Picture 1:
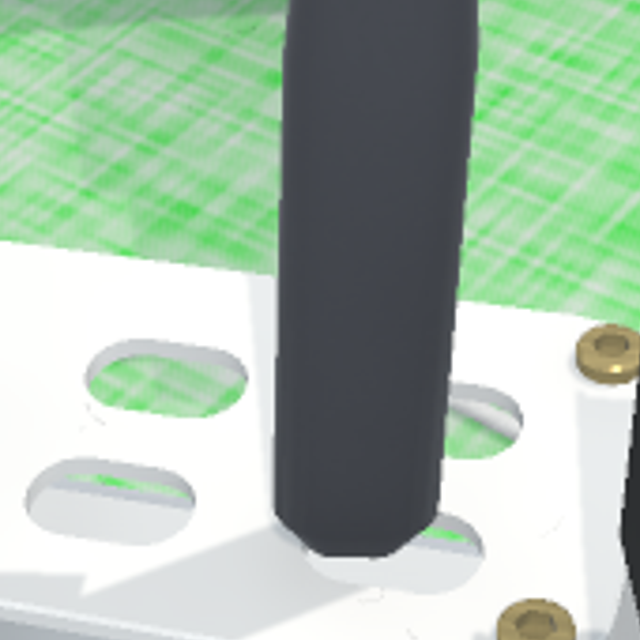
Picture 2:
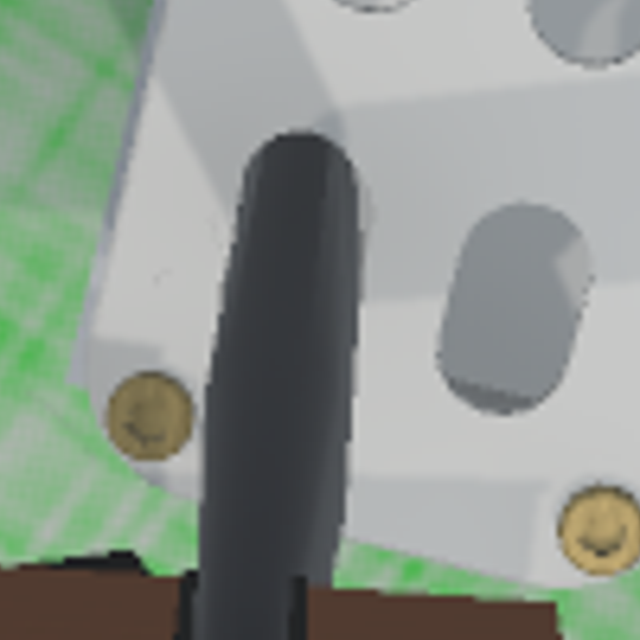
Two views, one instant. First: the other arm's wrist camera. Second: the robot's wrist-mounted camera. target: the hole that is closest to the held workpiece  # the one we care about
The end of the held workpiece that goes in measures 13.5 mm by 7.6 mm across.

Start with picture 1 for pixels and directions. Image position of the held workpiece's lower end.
(353, 537)

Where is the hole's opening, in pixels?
(392, 546)

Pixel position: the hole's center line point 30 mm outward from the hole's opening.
(370, 272)

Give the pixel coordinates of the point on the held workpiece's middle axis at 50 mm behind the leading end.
(382, 30)

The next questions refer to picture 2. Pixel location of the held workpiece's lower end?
(304, 211)

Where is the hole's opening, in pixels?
(297, 255)

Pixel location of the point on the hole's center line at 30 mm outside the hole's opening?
(264, 352)

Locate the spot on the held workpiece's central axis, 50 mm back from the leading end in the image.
(273, 468)

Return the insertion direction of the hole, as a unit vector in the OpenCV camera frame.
[0.11, -0.28, 0.96]

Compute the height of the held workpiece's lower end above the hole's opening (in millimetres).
0.6 mm

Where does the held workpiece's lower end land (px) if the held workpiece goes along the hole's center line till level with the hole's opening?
(305, 210)

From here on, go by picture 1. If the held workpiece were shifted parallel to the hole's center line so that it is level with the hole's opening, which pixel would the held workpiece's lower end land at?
(354, 542)

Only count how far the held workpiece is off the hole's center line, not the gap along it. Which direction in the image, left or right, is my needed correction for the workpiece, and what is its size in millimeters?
Right, 3.1 mm

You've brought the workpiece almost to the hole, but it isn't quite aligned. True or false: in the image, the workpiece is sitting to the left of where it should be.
True

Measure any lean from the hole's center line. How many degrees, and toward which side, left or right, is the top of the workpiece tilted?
6 degrees, right

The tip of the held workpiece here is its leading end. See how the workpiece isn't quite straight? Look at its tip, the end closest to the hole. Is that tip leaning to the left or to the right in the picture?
Left

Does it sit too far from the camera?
Yes.

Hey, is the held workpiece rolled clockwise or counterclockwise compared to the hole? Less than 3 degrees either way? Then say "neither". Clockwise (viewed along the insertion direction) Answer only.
Counterclockwise

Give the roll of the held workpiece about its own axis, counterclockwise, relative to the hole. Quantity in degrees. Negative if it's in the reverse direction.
+17
